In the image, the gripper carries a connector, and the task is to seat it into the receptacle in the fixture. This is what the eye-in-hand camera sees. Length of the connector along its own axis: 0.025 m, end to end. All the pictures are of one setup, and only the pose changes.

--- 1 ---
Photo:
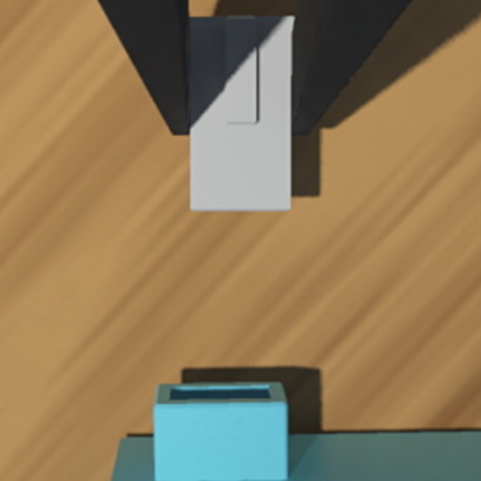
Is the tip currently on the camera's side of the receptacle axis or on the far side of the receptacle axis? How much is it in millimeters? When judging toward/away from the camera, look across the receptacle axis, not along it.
0 mm

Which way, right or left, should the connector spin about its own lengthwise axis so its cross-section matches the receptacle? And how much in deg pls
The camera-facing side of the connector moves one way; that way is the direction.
0°

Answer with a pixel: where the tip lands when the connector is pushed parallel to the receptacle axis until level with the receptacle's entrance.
(242, 392)

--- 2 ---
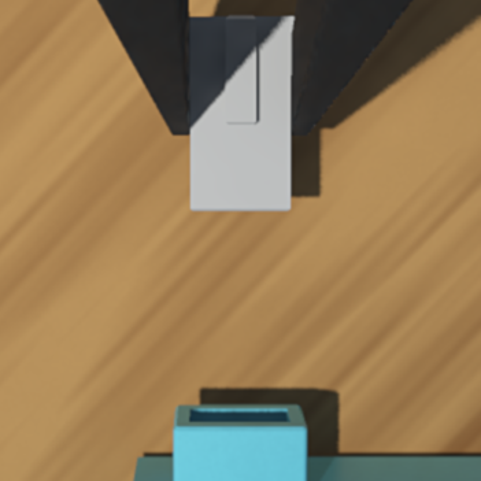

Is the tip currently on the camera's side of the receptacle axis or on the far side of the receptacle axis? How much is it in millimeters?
0 mm

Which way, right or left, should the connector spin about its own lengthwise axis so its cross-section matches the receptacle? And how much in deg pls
0°

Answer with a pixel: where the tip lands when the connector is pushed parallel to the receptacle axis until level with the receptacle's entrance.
(239, 415)

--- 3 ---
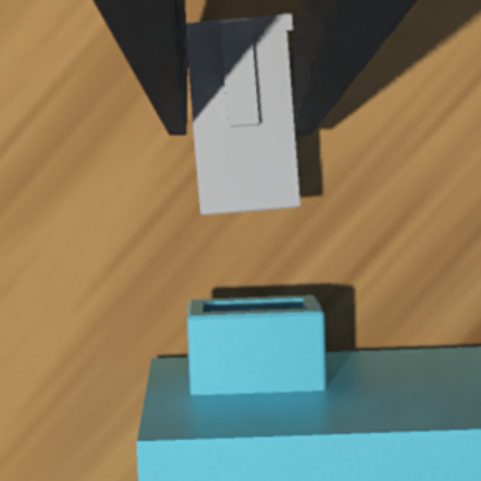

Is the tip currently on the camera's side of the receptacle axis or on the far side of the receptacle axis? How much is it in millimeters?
far side, 3 mm

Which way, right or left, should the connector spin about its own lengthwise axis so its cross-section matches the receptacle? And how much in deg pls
0°

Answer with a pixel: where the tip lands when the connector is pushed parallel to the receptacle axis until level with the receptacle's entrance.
(252, 299)
